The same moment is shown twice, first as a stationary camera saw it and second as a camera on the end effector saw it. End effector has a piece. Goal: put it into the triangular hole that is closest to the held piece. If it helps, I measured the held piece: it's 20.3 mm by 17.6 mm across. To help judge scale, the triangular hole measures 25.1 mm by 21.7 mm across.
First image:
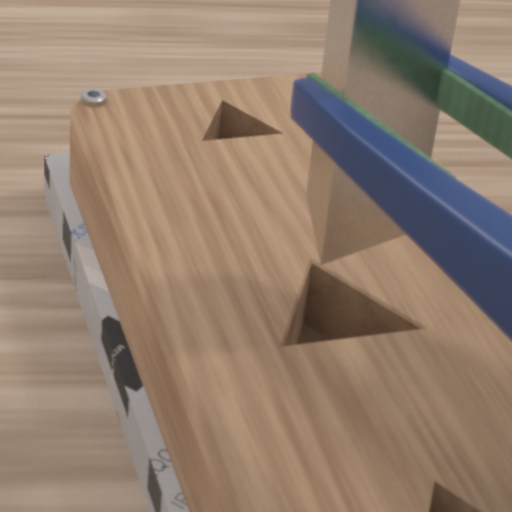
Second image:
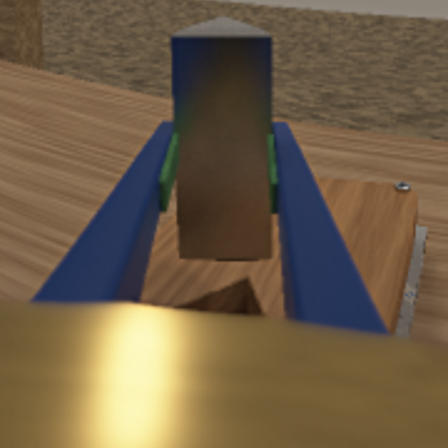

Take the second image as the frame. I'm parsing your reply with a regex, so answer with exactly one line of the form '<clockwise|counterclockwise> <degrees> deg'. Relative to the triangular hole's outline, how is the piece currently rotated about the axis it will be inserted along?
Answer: counterclockwise 18 deg
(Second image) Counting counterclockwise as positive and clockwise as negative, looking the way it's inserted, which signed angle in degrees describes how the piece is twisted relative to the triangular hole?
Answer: 18°
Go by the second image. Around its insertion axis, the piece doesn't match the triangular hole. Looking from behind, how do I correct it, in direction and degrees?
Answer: Clockwise by 18°
